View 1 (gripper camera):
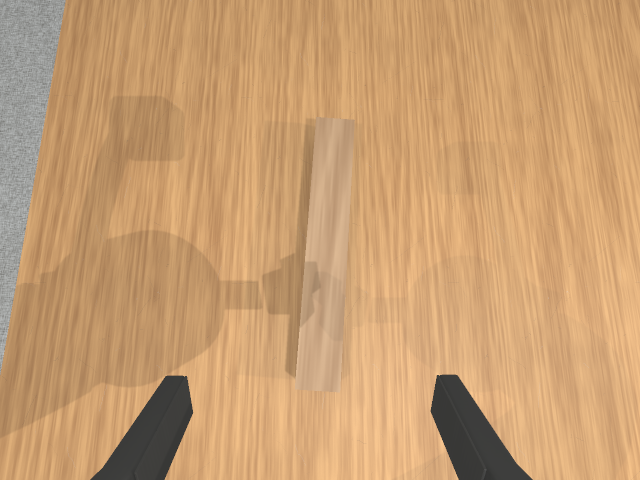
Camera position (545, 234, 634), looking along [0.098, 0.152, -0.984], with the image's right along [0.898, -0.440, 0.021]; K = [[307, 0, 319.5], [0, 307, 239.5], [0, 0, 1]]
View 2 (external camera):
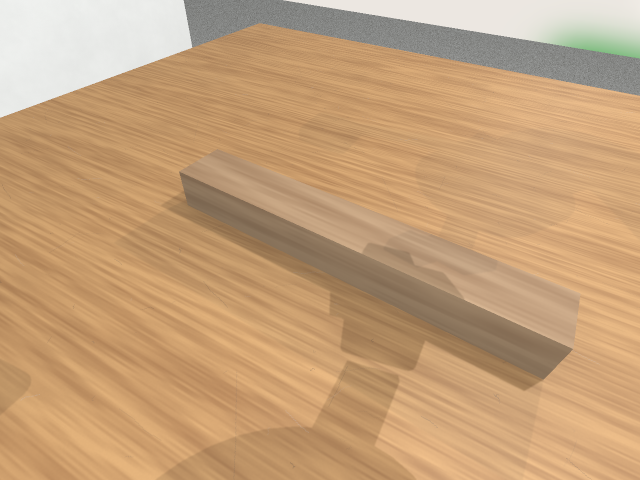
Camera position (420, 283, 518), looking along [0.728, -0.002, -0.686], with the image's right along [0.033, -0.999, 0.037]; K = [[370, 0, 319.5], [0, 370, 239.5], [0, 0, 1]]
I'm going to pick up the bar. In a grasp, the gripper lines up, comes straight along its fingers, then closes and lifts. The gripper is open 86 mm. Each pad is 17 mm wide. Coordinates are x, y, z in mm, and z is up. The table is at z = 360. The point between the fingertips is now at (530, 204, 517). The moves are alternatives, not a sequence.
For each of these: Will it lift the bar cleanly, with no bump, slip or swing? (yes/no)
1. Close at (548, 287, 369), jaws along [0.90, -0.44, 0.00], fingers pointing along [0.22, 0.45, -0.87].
no
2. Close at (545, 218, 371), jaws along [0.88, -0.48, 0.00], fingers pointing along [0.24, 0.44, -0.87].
yes
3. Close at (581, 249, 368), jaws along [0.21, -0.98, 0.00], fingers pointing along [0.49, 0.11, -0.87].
no
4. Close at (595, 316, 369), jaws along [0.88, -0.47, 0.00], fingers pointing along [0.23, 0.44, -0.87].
yes
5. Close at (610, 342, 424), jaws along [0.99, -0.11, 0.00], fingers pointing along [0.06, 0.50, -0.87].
no
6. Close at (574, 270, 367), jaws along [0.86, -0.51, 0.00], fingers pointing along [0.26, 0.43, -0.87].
yes
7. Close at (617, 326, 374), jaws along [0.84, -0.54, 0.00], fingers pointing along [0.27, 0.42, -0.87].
yes
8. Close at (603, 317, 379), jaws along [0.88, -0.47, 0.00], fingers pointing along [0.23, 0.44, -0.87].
yes
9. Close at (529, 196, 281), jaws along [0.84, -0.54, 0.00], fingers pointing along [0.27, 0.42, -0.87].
no
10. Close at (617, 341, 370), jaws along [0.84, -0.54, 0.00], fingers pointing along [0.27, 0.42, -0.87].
yes
